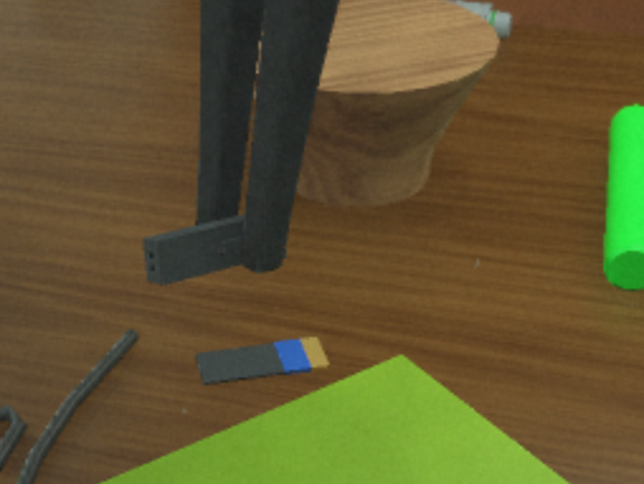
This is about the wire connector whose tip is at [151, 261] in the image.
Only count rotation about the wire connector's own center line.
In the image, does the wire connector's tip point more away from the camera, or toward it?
toward

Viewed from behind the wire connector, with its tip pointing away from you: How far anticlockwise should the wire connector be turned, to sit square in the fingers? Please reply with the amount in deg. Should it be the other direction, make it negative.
15.2

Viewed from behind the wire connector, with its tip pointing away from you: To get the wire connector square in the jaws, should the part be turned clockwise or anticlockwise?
anticlockwise

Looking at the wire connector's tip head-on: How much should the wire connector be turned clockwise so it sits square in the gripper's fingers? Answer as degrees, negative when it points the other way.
15.2
